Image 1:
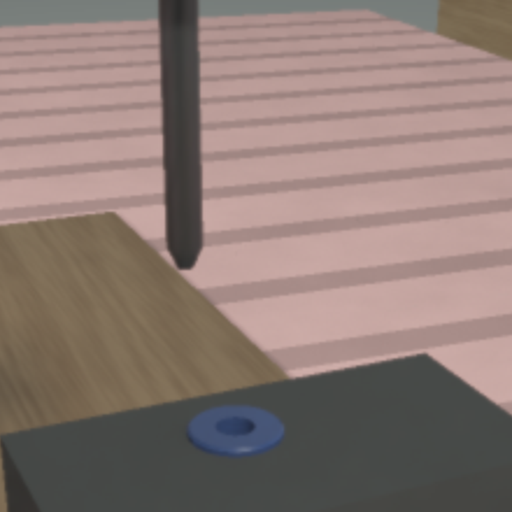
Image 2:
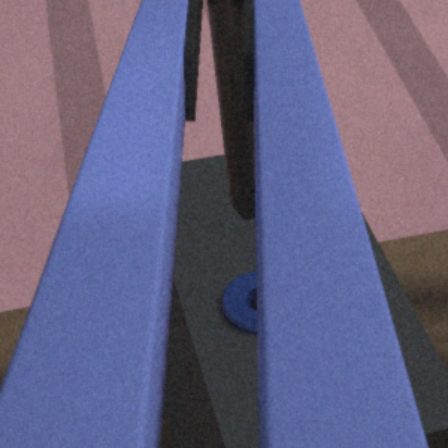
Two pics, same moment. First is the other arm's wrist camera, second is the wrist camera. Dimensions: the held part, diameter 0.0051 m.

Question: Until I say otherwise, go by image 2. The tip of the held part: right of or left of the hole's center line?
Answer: left
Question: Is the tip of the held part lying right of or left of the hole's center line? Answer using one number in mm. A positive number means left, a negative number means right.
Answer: 2.5
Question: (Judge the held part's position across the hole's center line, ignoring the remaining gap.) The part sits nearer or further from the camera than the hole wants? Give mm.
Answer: Nearer, 6.5 mm.
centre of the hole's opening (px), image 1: (235, 426)
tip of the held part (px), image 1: (185, 267)
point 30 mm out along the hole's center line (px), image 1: (234, 229)
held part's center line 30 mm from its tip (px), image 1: (179, 41)
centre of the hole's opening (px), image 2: (263, 299)
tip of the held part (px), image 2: (248, 215)
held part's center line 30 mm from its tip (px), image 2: (230, 51)
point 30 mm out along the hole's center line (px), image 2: (265, 156)
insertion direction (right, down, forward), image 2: [0.00, 0.87, 0.48]
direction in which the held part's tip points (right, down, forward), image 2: [0.09, 0.87, 0.48]
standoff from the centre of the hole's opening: 23.9 mm
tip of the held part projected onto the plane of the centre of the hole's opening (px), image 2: (248, 328)
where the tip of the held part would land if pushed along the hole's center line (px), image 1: (189, 421)
